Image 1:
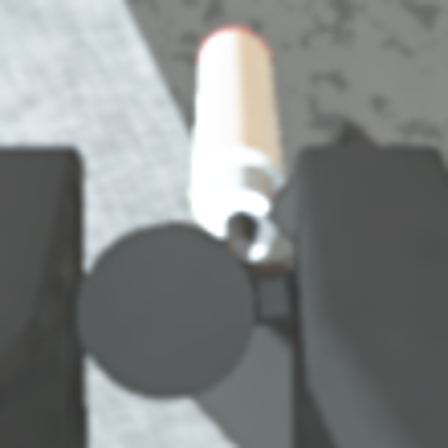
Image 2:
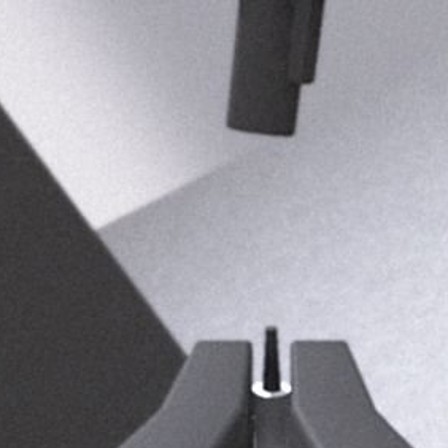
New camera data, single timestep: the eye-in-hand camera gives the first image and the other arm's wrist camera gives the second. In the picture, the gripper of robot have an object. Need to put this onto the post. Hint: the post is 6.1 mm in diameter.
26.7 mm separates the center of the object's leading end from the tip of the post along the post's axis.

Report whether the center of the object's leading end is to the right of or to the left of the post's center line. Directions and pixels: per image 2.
left

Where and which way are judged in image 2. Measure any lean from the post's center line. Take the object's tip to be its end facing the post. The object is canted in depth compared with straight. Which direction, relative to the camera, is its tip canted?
Toward the camera

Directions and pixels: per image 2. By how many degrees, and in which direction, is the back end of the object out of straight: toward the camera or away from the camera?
7°, away from the camera

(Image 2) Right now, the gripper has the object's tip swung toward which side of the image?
Left

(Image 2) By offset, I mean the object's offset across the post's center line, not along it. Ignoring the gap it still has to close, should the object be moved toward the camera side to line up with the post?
Yes
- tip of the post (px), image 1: [241, 249]
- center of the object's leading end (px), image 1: [176, 292]
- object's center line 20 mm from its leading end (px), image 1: [171, 303]
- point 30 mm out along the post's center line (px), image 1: [244, 336]
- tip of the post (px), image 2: [271, 327]
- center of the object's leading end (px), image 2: [260, 131]
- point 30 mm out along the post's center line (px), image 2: [269, 114]
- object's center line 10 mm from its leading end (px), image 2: [269, 55]
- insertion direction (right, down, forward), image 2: [0.00, 0.89, 0.45]
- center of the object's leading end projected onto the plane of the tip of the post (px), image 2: [262, 315]
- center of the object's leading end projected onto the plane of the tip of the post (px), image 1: [182, 220]

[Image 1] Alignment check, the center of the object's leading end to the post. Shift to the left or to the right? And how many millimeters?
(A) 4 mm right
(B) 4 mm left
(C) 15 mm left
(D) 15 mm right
A

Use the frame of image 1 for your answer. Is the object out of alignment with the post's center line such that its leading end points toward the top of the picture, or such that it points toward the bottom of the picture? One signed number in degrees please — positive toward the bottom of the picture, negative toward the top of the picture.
10

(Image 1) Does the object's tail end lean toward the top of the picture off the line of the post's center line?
yes
